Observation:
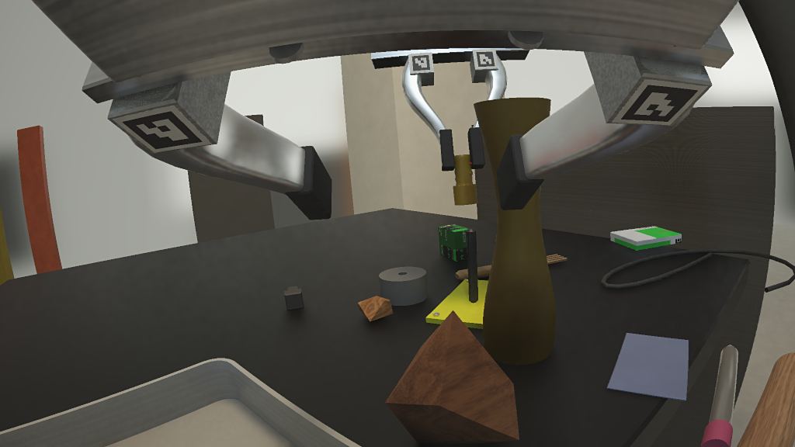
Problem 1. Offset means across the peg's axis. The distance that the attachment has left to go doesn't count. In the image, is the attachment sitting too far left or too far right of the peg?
Left
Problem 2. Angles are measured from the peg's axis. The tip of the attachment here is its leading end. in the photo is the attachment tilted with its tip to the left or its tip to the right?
right
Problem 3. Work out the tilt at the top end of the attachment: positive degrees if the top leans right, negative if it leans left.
-1.9°
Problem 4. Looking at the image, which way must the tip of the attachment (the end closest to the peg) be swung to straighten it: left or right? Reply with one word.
left
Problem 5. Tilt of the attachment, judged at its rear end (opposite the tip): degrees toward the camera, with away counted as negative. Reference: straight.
-4.2°
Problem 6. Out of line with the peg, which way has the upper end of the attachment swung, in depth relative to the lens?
Away from the lens
